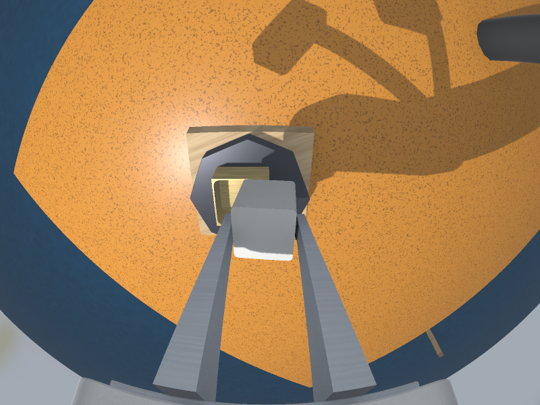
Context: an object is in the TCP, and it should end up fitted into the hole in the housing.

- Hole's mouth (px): (241, 204)
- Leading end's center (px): (268, 203)
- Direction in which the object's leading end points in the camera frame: [0.07, -0.47, 0.88]
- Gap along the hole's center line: 0.010 m
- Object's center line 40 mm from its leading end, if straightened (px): (268, 236)
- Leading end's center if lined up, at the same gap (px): (240, 210)
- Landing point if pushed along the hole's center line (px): (268, 196)
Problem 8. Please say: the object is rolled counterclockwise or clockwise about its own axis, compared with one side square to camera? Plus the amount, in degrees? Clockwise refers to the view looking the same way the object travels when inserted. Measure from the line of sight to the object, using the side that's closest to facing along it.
Counterclockwise, 7°
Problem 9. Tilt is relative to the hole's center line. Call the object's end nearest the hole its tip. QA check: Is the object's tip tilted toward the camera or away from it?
The tip is tilted 3° away from the camera.
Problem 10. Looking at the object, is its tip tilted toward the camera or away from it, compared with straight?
away
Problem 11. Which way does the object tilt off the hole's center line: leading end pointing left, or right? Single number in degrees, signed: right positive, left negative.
5
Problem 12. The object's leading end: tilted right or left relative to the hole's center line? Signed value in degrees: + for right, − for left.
5
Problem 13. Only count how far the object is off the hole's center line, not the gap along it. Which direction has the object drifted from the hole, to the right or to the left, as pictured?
It has drifted to the right.
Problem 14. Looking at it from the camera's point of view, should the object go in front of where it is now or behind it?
behind
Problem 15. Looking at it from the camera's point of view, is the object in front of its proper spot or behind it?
front
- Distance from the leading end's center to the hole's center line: 0.023 m
